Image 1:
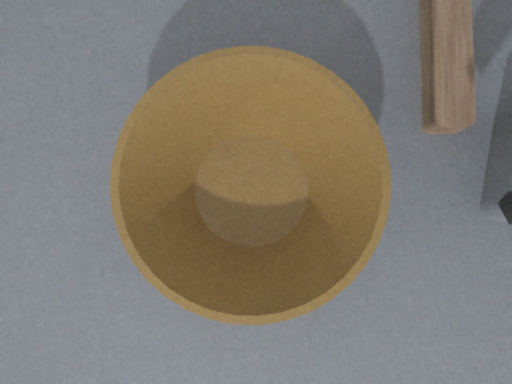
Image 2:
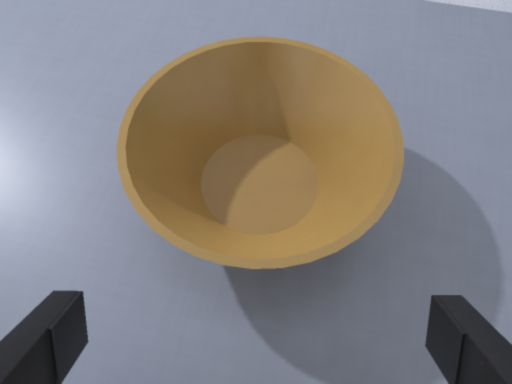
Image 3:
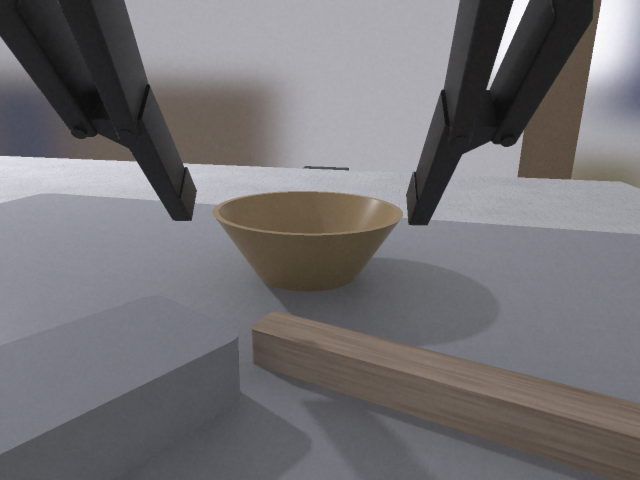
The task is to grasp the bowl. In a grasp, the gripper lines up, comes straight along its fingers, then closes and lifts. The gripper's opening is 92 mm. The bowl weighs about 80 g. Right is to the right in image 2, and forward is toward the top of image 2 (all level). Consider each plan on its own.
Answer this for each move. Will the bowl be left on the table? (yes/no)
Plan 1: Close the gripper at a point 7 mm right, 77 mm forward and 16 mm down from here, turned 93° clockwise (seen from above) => yes
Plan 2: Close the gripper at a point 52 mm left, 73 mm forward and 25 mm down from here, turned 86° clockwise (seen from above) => yes
